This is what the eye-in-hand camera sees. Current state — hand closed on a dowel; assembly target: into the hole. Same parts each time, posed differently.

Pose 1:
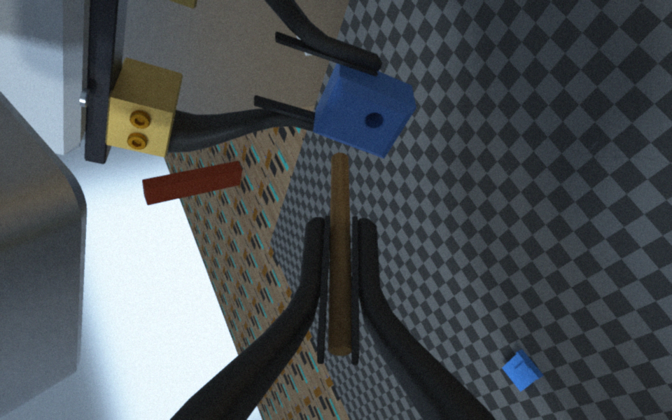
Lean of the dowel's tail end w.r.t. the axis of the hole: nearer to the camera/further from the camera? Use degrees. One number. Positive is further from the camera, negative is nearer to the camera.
3
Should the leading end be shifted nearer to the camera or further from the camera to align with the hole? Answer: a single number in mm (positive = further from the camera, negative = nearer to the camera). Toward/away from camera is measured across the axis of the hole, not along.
2

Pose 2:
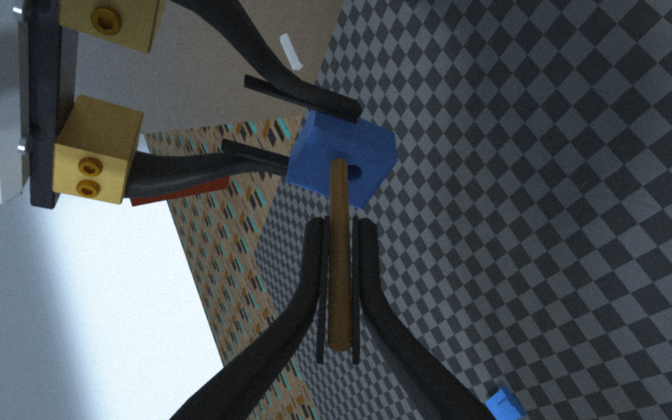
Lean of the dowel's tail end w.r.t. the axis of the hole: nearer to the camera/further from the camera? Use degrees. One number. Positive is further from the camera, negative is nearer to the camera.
-1
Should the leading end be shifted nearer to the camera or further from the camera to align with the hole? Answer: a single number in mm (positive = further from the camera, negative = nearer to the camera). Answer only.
4

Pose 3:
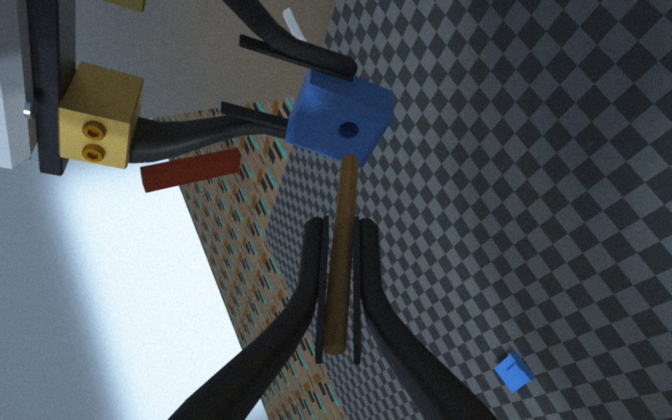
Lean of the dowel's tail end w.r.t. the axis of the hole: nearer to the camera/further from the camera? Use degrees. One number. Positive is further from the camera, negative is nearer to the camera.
0
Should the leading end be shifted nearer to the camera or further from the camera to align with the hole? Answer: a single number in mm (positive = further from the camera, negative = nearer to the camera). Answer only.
-2

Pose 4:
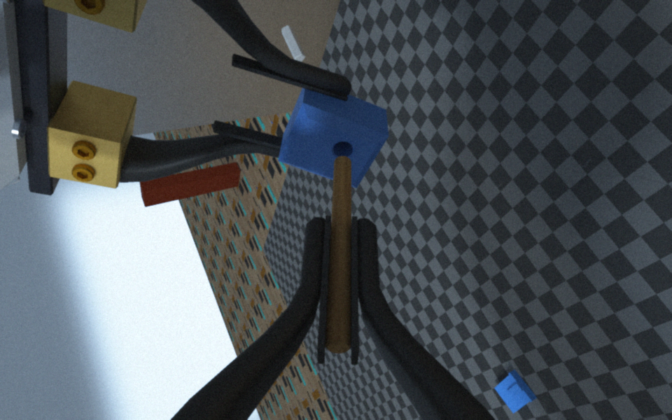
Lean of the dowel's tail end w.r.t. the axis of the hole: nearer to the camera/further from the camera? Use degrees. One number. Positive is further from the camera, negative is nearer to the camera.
0
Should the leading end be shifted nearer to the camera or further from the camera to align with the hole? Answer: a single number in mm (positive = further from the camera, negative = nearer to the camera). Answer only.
0

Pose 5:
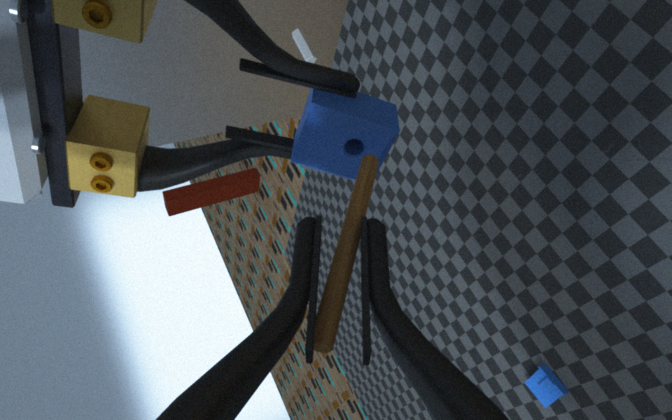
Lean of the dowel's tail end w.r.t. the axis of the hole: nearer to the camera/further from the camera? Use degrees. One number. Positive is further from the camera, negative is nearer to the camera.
2
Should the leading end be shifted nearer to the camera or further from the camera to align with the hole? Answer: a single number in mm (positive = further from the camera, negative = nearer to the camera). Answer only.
0

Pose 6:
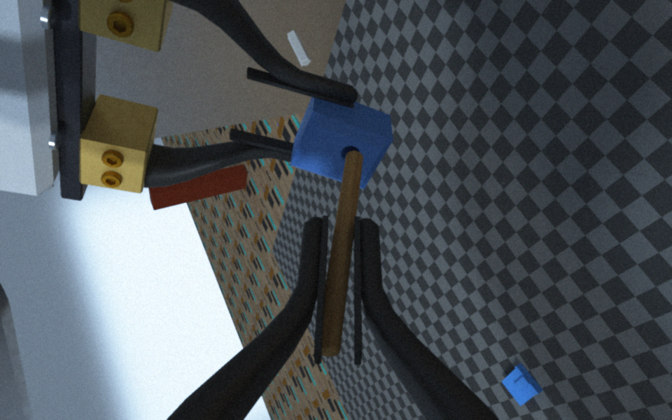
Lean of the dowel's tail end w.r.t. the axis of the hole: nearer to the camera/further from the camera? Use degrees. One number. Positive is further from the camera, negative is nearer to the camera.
4
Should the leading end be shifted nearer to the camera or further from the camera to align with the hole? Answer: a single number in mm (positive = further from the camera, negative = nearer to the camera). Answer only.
8

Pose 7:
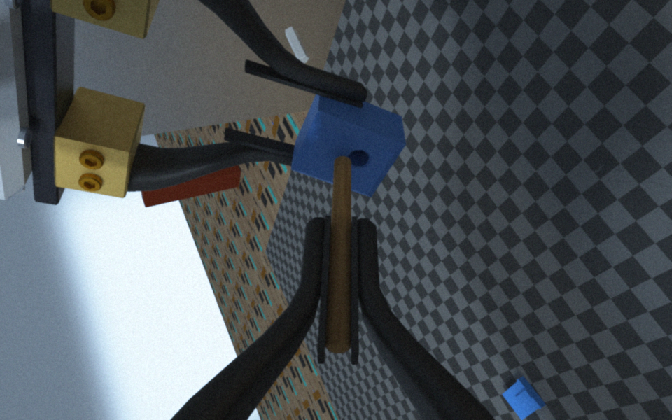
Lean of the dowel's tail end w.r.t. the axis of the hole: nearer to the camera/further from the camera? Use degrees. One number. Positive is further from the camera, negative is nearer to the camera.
0
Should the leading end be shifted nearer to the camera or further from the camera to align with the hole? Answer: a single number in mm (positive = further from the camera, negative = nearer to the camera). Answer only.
-1

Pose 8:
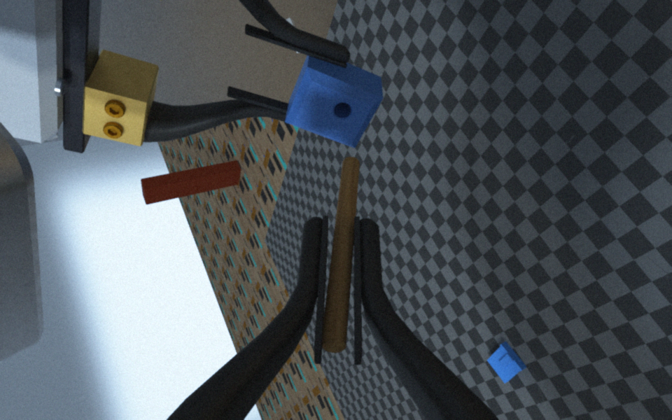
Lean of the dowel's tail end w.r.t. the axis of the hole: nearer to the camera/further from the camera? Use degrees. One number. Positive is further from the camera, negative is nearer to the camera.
0
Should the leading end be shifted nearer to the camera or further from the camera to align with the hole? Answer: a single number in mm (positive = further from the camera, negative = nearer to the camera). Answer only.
0
